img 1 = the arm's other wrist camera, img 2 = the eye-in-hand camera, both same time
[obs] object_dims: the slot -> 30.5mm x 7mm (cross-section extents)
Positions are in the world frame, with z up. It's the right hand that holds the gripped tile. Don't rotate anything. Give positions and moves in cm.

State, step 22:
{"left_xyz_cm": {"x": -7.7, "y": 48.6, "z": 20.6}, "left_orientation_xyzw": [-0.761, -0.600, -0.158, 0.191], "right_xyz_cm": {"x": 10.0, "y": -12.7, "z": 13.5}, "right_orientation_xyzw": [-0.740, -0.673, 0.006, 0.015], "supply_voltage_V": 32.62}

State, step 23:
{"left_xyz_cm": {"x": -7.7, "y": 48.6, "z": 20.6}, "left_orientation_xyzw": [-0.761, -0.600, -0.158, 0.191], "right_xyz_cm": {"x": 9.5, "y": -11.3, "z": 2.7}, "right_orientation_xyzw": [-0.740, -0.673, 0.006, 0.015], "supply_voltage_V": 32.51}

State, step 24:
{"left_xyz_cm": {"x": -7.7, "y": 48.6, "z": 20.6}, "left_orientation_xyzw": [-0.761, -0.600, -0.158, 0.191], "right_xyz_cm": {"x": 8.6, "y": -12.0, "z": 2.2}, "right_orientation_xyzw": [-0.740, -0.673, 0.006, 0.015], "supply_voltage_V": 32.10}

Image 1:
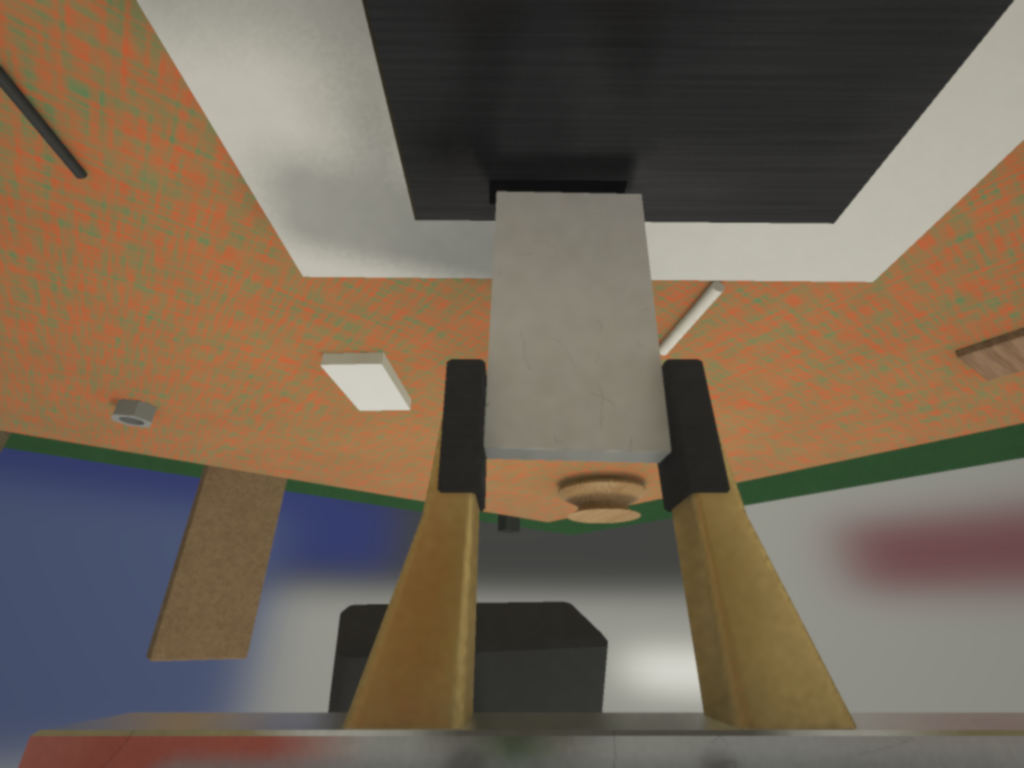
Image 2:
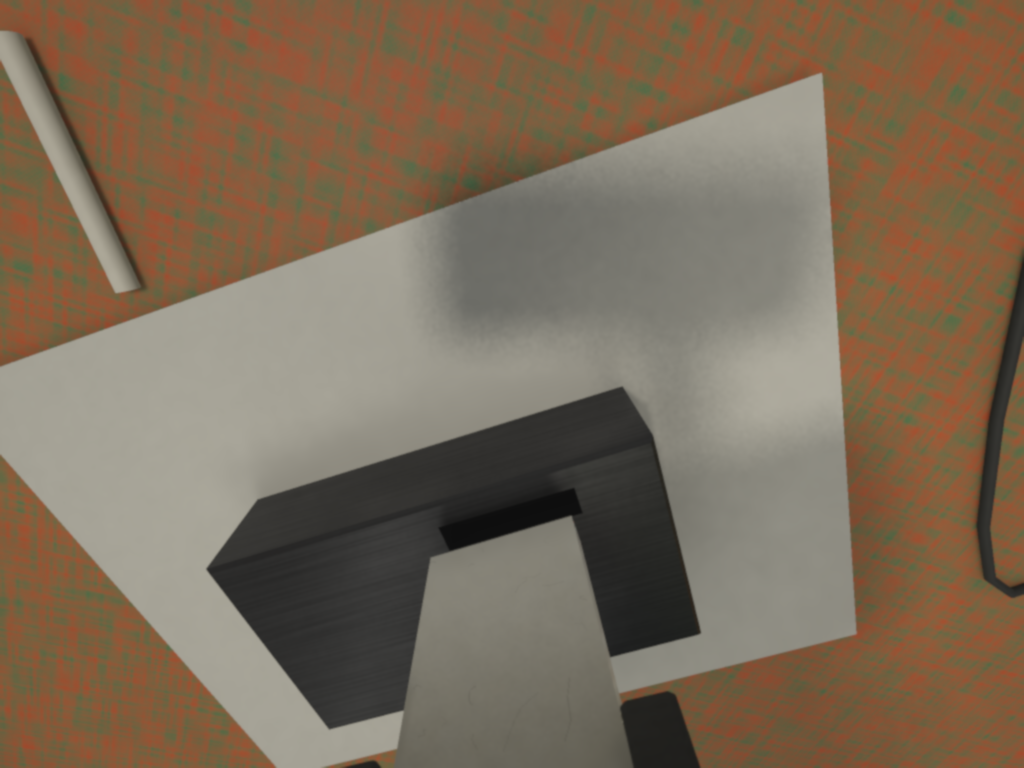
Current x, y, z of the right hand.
{"x": 8.6, "y": -12.0, "z": 2.2}
